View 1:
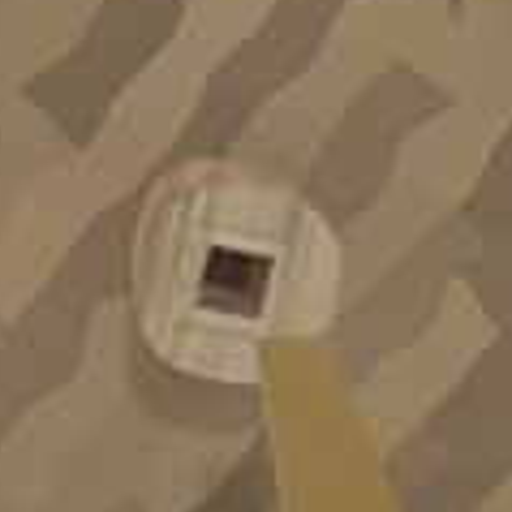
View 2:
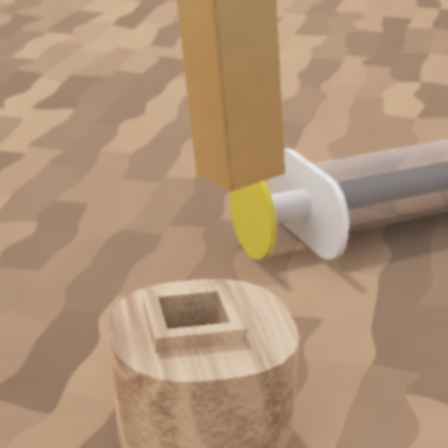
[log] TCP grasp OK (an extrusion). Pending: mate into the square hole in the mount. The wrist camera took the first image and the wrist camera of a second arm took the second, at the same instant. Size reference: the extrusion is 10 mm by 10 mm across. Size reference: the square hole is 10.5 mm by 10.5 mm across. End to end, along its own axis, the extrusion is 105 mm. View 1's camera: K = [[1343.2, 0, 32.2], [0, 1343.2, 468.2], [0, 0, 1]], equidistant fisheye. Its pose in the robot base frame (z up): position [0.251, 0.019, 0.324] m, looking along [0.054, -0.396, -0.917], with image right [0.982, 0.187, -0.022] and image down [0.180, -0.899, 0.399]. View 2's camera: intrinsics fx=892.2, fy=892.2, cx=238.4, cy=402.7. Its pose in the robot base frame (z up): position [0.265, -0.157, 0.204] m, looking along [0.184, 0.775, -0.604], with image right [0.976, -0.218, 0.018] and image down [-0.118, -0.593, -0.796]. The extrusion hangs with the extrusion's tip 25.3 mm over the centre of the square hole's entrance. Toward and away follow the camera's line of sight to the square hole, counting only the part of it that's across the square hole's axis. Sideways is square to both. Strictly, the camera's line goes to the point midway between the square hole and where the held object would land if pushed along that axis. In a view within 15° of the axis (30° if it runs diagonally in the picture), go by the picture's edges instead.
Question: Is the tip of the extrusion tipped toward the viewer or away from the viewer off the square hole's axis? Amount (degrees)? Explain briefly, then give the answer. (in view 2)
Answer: Tip at [240, 172]
20 mm back along its center line: [228, 31]
If it were straight, that would be at [243, 31]
The difference has a component of 0.8 px away from the viewer
At about 2.03 px/mm, that's 0.8 / 2.03 = 0.4 mm
Its rear end leans asin(0.4 / 20) = 1° that way, so its tip points toward the viewer
Final answer: 1° toward
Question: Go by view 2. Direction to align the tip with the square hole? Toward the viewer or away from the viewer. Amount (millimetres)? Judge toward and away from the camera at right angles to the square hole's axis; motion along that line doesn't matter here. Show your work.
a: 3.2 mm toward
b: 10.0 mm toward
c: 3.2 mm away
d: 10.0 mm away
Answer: View 2: tip at [240, 172], square hole at [193, 309]
View 1: tip at [295, 372], square hole at [235, 282]
Let g be the gap along the axis, d the offset away from view 2's camera, and s the offset to the right in view 2
s ≈ 7.3 mm
In view 2 it looks 20.0 mm out along the axis: 0.86 g + 0.52 d - 0.01 s = 20.0
In view 1 it looks 14.6 mm out along the axis: 0.29 g - 0.64 d + 0.71 s = 14.6
Solving: g = 25.3 mm, d = -3.2 mm
Final answer: c
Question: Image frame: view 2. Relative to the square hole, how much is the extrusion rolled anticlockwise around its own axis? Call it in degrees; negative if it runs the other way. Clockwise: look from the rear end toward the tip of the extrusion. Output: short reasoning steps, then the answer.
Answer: Across its tip, its midline runs from [211, 182] to [268, 163]
Matched to the square hole, that would run from [207, 178] to [272, 167]
So it's rolled about 20° anticlockwise
Final answer: 20
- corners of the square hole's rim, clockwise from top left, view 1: [209, 243], [276, 257], [260, 321], [194, 308]
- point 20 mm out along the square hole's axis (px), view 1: [252, 321]
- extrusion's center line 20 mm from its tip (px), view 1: [309, 417]
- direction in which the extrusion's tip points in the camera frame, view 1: [0.10, -0.35, 0.93]
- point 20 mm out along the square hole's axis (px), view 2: [191, 197]
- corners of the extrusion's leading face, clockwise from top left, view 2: [194, 172], [249, 155], [287, 173], [229, 192]
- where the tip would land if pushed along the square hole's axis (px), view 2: [237, 318]
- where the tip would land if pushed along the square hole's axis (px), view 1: [269, 317]
